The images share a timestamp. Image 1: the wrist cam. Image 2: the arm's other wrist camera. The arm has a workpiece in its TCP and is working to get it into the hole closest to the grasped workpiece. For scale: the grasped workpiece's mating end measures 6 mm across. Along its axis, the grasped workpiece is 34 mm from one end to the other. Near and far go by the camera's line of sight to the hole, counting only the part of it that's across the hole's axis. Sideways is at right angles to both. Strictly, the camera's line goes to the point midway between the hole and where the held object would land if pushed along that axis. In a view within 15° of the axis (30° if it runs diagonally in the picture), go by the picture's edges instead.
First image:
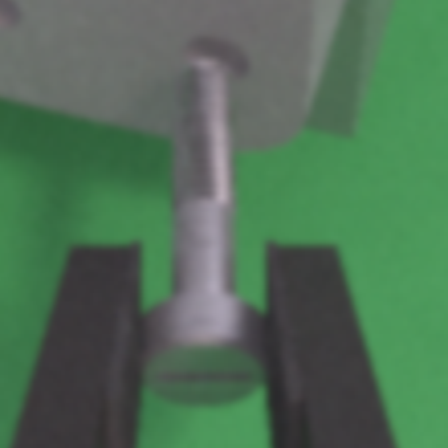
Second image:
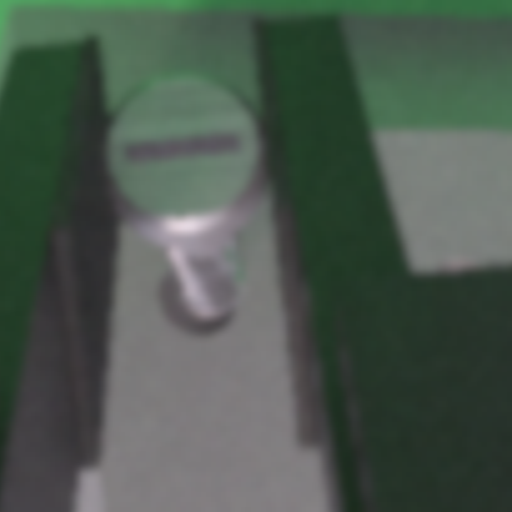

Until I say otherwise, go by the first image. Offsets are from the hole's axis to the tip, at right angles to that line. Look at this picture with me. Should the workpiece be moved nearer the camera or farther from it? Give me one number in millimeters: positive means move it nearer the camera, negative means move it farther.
+0.8 mm
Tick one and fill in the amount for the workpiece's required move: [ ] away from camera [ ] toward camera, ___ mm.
Toward camera, 0.8 mm
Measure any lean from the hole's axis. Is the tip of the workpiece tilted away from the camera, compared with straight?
Yes
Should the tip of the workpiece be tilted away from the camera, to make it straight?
No
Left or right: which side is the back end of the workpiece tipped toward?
Right
